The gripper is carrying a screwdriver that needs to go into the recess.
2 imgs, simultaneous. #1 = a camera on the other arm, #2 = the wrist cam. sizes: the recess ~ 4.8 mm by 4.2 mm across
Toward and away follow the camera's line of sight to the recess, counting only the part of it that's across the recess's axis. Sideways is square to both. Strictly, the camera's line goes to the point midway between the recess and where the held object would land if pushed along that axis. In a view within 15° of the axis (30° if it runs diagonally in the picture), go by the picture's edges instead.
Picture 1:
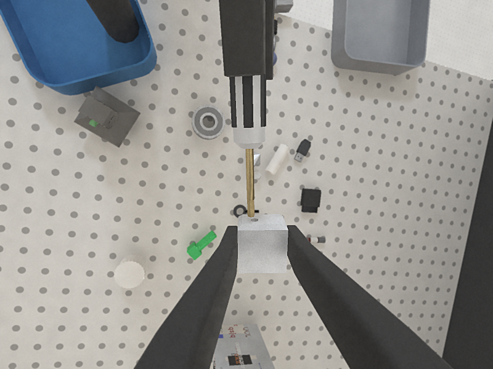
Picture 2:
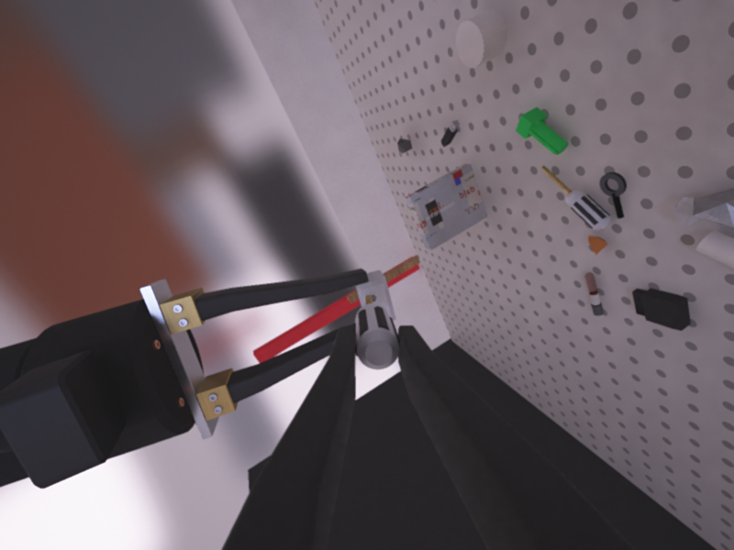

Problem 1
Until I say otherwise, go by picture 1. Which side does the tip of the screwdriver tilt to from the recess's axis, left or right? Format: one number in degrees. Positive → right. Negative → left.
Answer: 1
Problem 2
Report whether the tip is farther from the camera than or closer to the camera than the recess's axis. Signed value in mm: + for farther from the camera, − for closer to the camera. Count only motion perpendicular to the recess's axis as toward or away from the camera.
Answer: -2.4
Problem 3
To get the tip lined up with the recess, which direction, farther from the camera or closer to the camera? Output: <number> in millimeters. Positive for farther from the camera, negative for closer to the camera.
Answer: 2.4
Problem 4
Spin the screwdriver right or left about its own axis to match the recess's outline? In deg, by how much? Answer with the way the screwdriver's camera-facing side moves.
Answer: Unclear from this view: probably between 18 degrees left and 16 degrees right. I'd look again from closer, or from another side.
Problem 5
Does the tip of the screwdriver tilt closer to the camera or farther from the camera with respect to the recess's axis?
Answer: farther
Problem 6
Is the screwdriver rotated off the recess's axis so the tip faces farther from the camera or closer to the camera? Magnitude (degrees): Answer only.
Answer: 3 degrees farther
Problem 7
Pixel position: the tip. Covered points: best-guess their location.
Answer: [251, 216]
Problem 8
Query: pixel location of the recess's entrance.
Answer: [254, 220]
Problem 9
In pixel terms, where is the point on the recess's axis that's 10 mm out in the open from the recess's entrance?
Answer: [254, 203]
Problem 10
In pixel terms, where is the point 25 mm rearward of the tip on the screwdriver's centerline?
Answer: [250, 171]
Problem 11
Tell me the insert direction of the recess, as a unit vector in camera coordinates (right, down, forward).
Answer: [0.01, 0.96, 0.28]
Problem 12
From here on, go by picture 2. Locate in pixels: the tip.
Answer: [368, 297]
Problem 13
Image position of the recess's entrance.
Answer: [372, 298]
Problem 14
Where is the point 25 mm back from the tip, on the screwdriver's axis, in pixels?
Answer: [370, 310]
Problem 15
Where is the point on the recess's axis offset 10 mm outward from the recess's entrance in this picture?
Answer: [374, 303]
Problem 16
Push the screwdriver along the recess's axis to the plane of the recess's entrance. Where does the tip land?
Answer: [367, 296]
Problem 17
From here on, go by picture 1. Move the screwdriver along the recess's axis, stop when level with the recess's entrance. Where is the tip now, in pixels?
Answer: [251, 221]
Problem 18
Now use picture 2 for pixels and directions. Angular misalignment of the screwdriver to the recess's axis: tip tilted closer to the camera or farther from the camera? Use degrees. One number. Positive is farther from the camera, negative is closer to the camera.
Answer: 1
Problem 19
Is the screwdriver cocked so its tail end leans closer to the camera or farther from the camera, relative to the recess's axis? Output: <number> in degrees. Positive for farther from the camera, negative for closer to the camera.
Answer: -1
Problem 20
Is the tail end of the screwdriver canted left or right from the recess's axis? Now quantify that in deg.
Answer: 3 degrees left
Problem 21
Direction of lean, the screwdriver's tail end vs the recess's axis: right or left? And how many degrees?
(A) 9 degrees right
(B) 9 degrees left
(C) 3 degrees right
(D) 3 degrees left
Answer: D
